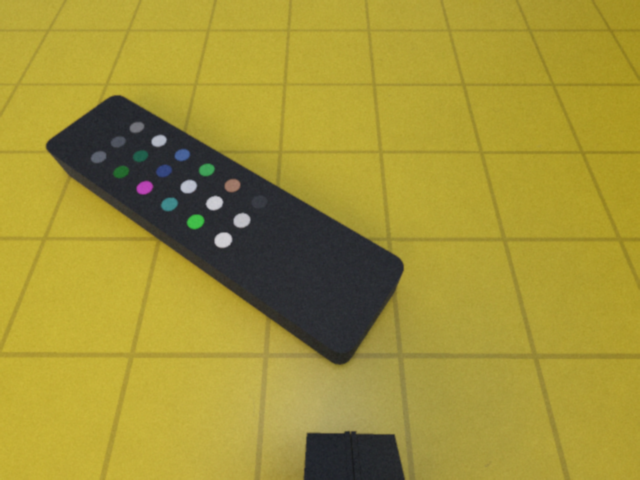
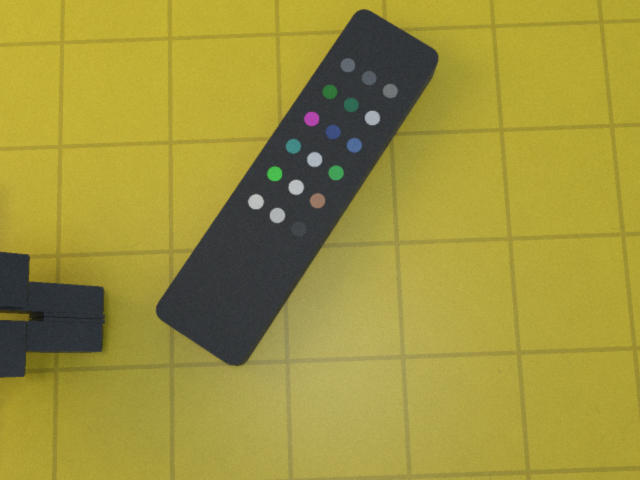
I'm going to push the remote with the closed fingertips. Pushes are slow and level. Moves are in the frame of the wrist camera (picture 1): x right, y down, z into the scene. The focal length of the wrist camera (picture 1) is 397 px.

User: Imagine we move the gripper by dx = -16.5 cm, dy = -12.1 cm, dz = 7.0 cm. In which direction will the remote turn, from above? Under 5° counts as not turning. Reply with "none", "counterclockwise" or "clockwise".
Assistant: none

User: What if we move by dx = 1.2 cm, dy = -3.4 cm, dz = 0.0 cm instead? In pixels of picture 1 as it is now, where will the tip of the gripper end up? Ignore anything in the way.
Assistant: (384, 351)
